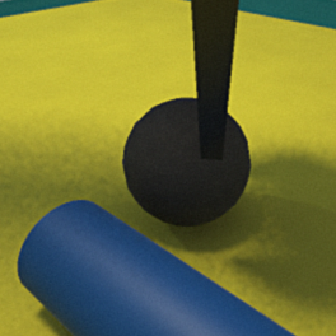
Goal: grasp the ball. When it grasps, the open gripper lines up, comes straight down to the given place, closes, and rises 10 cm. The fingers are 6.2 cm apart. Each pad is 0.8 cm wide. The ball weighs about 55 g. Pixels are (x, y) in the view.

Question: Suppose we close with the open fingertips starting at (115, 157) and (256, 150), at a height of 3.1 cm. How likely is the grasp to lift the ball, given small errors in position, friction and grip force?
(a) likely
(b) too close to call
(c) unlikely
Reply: a
